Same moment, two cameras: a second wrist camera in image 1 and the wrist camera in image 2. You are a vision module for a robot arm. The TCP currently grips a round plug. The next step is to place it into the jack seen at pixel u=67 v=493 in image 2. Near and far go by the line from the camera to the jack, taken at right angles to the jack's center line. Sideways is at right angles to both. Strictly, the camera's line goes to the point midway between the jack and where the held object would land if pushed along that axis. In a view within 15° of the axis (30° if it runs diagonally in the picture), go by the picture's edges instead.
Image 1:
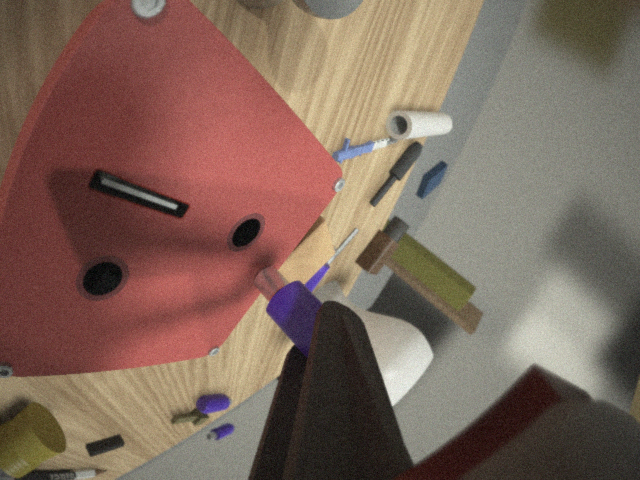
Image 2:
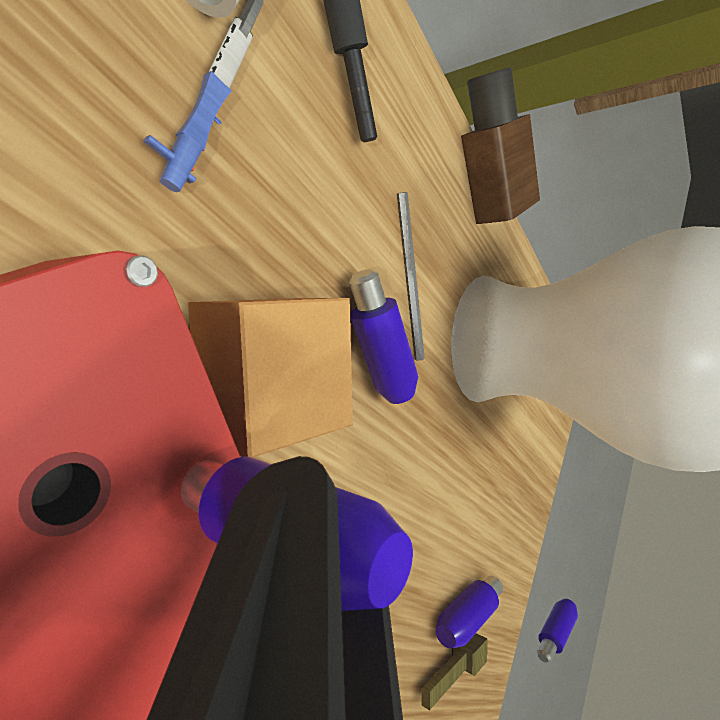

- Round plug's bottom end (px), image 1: (262, 273)
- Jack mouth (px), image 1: (246, 232)
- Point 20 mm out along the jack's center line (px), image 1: (285, 271)
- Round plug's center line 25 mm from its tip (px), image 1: (303, 318)
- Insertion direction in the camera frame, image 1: [-0.70, -0.59, 0.41]
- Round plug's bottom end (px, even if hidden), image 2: (199, 482)
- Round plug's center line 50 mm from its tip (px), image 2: (372, 560)
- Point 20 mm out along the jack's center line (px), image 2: (114, 524)
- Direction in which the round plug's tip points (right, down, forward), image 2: [-0.77, -0.11, 0.63]
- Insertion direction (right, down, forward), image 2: [-0.76, -0.08, 0.64]
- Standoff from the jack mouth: 1 mm
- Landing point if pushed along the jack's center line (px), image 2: (196, 481)
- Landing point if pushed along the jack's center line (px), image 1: (260, 271)

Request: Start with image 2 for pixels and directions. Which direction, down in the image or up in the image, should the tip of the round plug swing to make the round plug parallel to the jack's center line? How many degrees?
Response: Down, 1°

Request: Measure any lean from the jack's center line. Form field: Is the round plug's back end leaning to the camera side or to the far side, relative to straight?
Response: The back end leans 2° to the far side.

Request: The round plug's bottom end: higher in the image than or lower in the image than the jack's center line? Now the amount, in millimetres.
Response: Higher, 13 mm

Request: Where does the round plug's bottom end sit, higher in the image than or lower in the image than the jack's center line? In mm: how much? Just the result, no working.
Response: Higher, 13 mm

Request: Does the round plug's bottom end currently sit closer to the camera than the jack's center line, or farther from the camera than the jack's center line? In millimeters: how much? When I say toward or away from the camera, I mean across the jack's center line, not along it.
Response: Farther, 23 mm

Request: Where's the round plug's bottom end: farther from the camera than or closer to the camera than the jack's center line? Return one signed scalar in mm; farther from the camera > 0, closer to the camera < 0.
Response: 23
